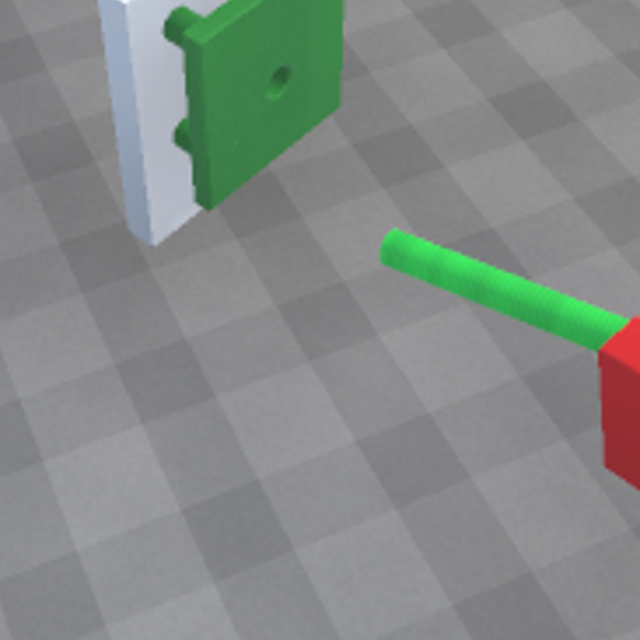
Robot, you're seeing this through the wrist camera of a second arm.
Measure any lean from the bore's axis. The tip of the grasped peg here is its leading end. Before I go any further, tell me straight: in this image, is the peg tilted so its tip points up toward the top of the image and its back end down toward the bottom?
No
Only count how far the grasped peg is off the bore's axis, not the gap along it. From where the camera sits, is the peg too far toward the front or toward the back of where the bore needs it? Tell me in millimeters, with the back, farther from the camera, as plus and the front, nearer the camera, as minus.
-17 mm
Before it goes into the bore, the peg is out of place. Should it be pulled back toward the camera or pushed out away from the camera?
Pushed out
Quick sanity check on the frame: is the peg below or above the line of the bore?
Below
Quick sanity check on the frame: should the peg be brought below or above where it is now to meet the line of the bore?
Above
